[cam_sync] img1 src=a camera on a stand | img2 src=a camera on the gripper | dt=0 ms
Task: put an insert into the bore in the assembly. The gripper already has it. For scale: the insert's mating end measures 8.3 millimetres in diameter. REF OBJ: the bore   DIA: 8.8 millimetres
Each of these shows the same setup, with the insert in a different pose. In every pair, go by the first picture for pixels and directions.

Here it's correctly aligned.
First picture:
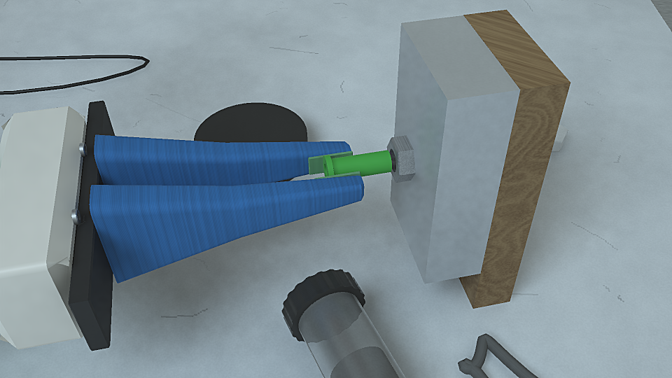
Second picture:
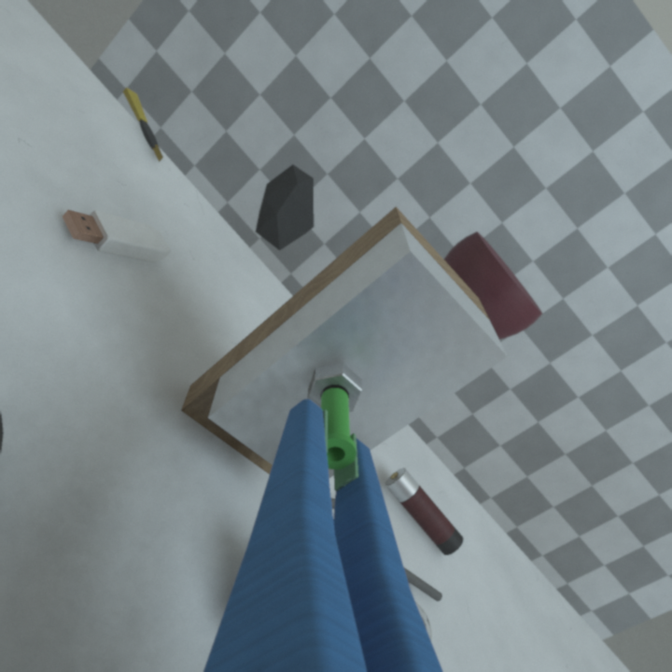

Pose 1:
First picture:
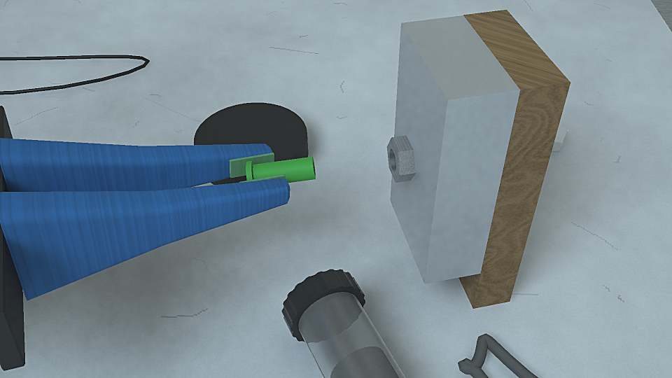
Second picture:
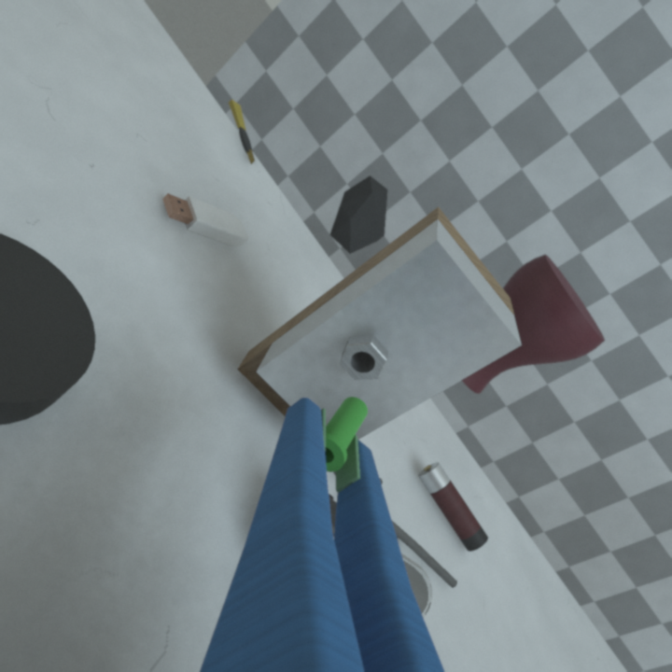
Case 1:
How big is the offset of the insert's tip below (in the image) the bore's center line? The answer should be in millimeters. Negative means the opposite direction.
-1.7

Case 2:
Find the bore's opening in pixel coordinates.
(392, 160)

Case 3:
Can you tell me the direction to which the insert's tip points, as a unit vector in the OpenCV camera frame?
[0.99, -0.13, -0.05]

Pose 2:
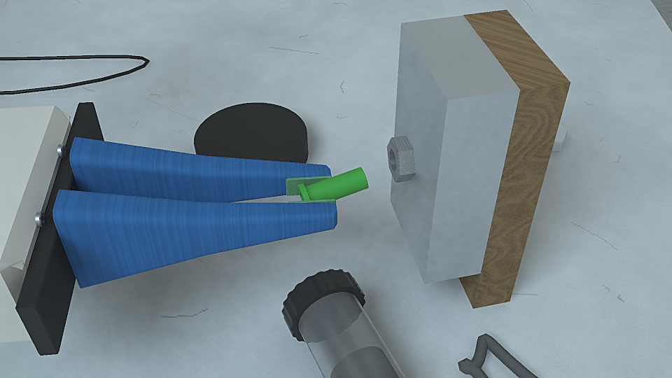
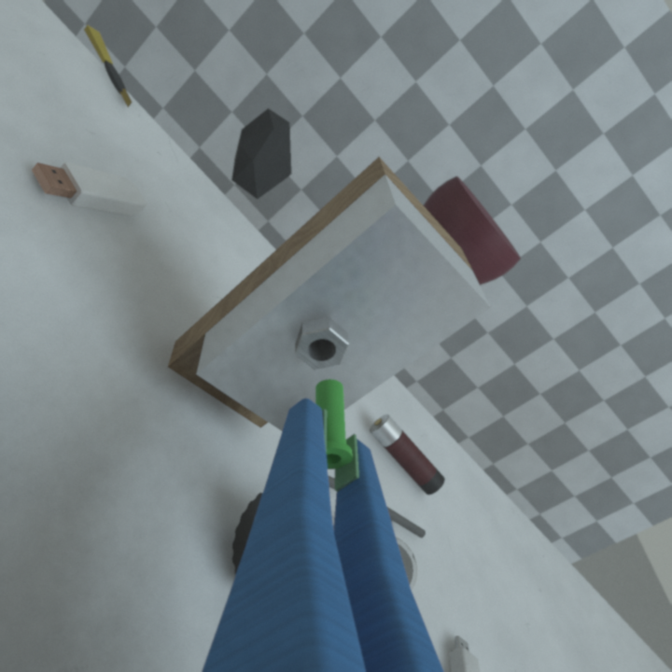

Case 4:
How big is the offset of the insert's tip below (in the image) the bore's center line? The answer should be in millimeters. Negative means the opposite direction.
+4.6

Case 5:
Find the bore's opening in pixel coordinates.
(392, 160)

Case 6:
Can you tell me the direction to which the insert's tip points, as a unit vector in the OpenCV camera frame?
[0.93, -0.34, 0.14]

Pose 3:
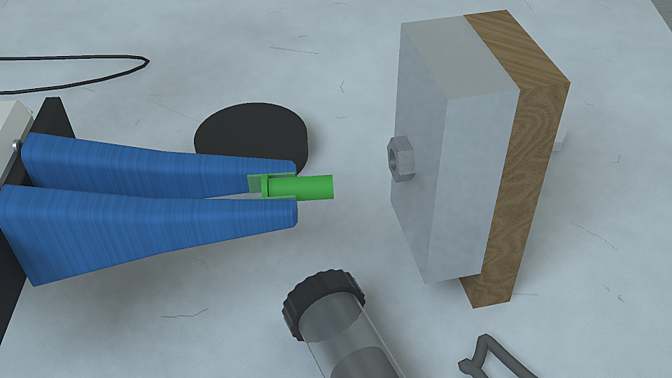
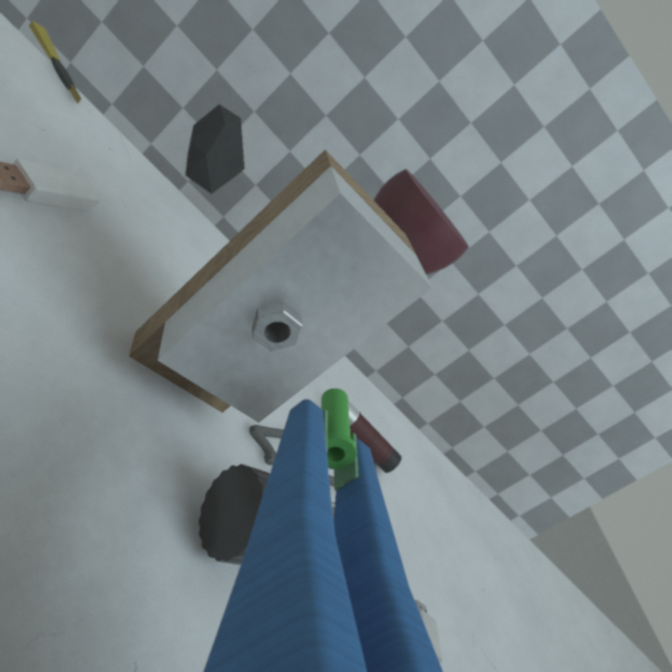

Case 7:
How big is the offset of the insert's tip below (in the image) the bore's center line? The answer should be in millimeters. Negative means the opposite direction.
+5.9

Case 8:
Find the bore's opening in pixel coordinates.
(392, 160)

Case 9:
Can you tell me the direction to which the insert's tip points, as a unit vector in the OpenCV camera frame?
[1.00, -0.06, 0.02]

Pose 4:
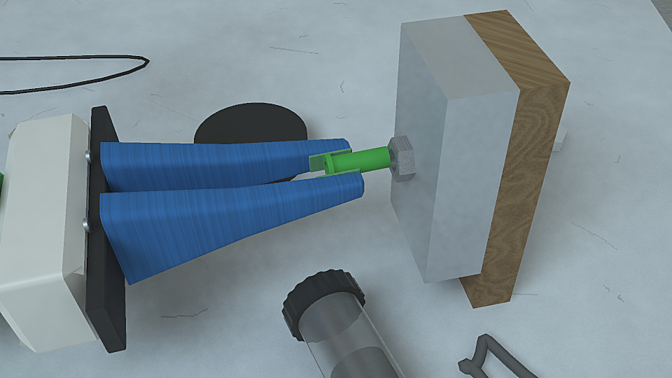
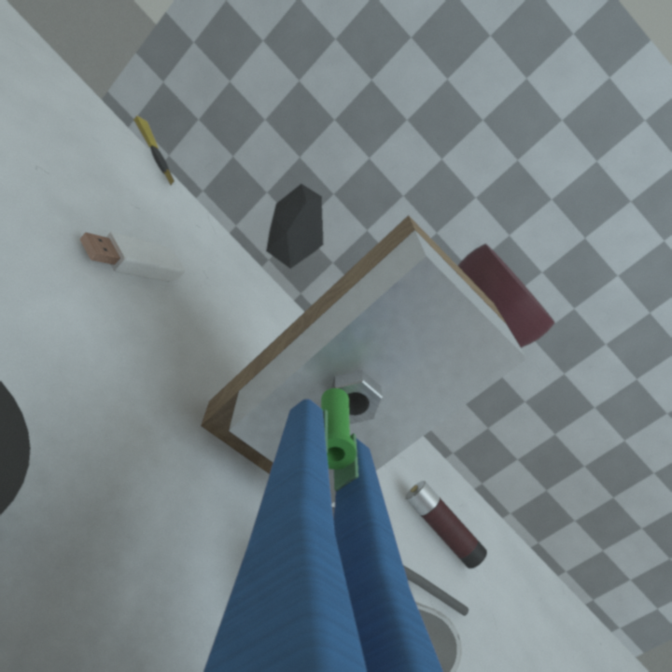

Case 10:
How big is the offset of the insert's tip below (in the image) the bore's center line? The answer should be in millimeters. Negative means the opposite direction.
-1.7

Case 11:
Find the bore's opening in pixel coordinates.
(392, 160)

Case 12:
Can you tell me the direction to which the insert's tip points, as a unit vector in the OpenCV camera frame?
[0.97, -0.20, 0.15]
